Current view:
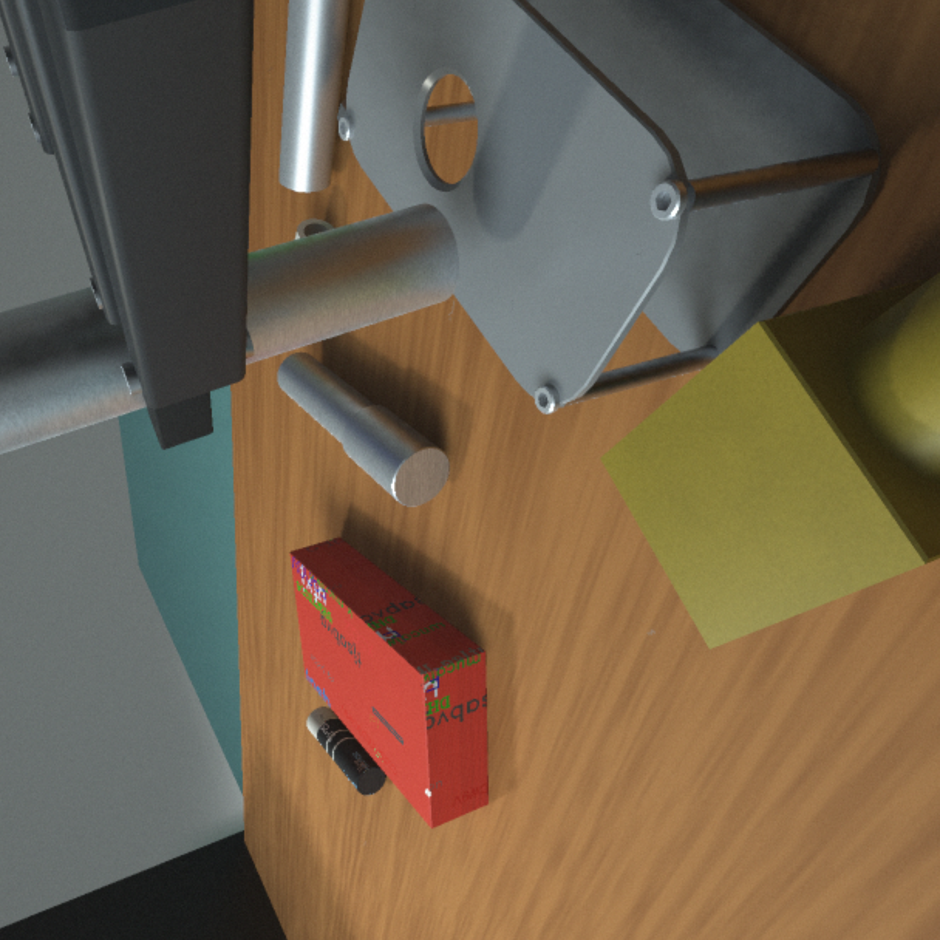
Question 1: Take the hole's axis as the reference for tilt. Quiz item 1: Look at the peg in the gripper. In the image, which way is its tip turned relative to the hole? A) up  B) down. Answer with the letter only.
A
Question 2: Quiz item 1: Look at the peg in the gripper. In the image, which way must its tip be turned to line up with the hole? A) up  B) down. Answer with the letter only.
B
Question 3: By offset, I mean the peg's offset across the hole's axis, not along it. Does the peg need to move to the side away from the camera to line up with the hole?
Yes
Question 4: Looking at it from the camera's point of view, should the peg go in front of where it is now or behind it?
behind
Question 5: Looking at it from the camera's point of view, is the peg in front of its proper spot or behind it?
front
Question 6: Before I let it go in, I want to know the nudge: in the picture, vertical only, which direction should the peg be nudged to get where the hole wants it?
Up
